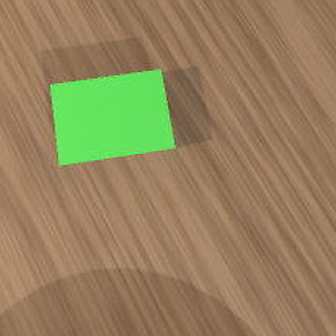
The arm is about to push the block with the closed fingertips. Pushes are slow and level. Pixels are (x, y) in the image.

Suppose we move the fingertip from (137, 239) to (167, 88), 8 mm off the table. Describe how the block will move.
It slides, and turns counterclockwise by about 50° (seen from above).
